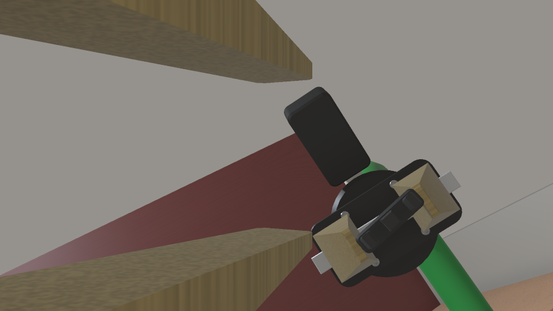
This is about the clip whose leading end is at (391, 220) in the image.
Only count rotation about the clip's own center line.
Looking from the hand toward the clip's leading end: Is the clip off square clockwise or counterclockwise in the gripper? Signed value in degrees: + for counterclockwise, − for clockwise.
-10
